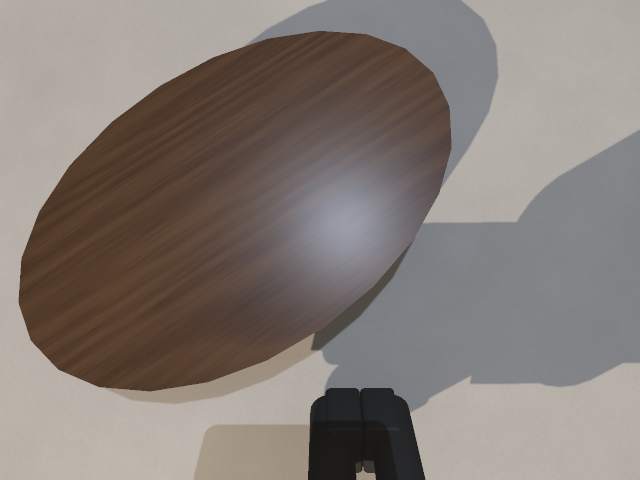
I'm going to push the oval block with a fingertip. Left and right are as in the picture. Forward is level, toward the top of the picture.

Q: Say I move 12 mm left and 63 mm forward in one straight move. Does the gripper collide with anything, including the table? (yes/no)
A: yes

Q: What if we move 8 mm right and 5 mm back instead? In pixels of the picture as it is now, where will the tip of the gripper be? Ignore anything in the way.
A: (387, 425)
